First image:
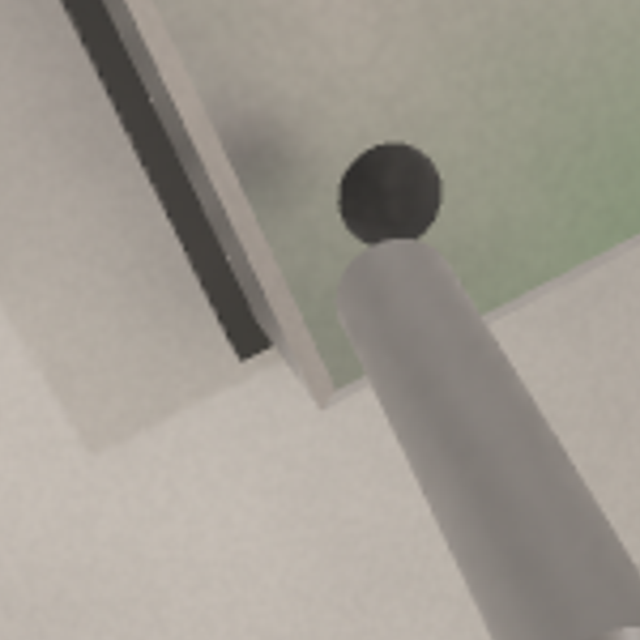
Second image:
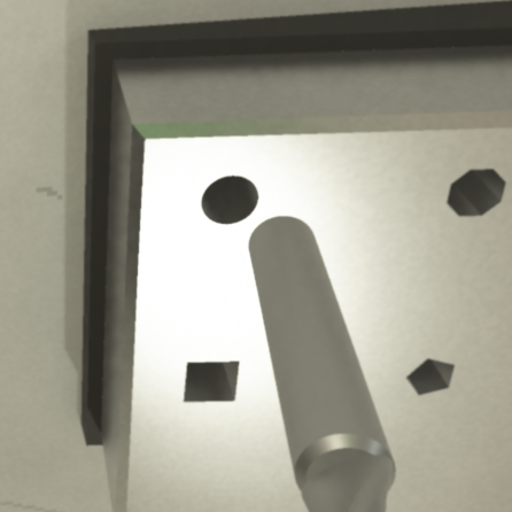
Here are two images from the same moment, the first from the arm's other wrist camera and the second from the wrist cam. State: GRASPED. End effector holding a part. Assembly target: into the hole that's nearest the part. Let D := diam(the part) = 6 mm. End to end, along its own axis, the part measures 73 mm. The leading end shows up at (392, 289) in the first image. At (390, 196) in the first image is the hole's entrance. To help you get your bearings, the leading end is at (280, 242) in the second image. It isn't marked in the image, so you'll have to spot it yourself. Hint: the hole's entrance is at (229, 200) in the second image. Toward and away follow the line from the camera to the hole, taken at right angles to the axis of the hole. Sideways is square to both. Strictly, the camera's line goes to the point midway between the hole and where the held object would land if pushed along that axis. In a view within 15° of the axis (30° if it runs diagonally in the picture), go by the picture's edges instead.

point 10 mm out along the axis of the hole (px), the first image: (443, 240)
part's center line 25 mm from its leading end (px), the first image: (550, 577)
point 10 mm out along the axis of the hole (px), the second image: (251, 250)
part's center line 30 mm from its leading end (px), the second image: (337, 448)
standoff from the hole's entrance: 15 mm
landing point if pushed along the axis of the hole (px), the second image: (243, 164)
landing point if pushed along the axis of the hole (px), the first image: (317, 213)
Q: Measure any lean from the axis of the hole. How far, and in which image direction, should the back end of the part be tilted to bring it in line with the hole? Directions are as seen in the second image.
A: 5° to the right
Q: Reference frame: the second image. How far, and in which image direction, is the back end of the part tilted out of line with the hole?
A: 5° to the left
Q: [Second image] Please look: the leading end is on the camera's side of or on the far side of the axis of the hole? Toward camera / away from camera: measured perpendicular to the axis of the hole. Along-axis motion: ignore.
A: camera's side
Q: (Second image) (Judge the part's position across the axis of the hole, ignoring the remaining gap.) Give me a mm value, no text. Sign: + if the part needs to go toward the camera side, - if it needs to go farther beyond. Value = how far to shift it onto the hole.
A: -3
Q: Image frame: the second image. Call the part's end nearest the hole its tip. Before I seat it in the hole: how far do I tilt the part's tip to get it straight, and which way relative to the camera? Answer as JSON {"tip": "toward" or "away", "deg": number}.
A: {"tip": "toward", "deg": 8}
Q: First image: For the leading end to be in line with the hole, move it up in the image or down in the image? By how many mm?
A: up, 1 mm
